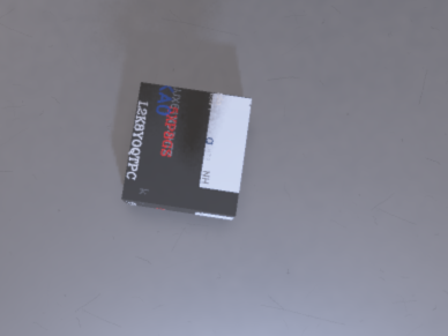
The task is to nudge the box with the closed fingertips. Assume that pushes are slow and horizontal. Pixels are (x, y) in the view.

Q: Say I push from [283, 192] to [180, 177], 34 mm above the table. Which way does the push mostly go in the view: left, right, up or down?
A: left

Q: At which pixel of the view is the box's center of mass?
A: [187, 152]

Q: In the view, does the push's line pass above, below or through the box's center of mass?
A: Below it

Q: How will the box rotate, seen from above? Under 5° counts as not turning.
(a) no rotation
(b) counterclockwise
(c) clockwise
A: c
